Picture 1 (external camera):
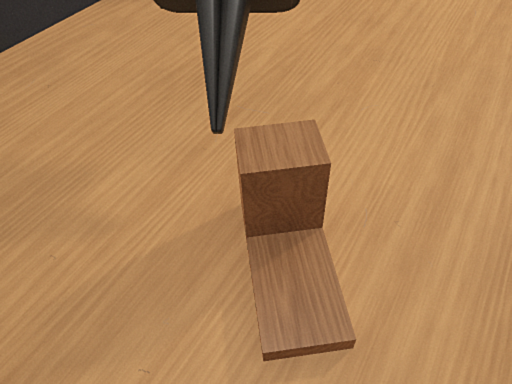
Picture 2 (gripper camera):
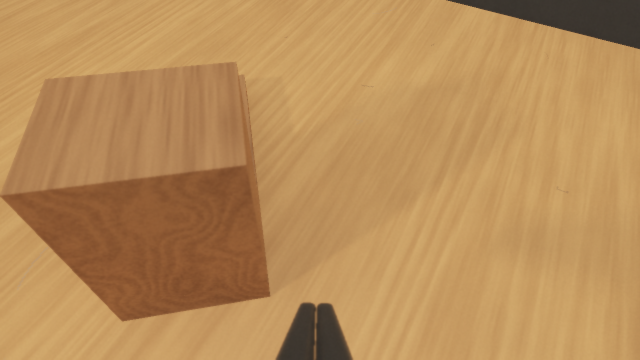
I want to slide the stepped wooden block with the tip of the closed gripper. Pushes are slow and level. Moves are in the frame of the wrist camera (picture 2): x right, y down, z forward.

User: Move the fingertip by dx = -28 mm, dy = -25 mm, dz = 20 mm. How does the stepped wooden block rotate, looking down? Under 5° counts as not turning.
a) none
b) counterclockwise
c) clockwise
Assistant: a
